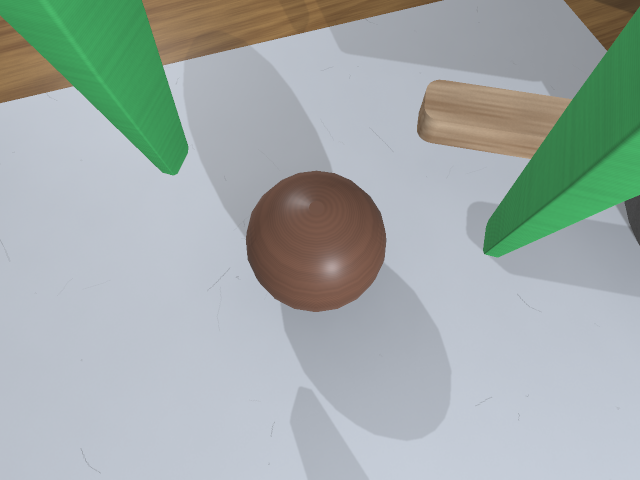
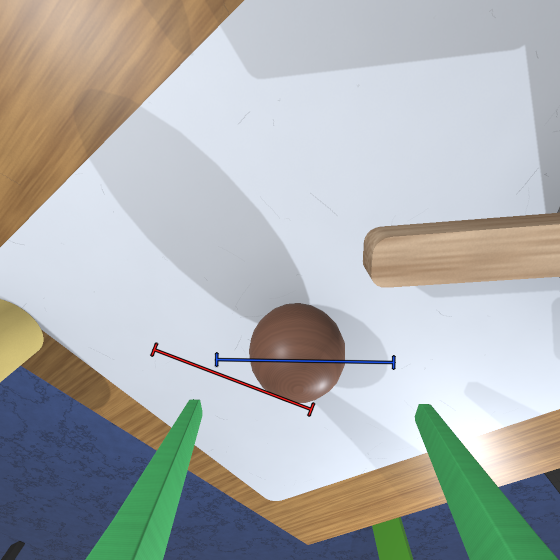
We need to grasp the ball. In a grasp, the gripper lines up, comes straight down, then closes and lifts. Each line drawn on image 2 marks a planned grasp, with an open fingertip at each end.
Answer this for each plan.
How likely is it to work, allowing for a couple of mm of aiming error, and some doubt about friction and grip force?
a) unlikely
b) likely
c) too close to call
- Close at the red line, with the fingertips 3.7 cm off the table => a
